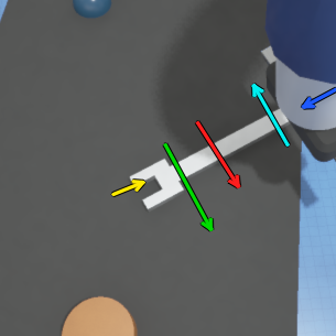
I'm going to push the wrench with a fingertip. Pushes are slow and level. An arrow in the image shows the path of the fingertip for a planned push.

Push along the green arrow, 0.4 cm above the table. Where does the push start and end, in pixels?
From (165, 144) to (210, 229)

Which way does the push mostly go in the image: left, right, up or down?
down

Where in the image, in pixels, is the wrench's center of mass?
(219, 151)

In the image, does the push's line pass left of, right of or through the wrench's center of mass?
Left of it

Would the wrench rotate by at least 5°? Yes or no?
Yes
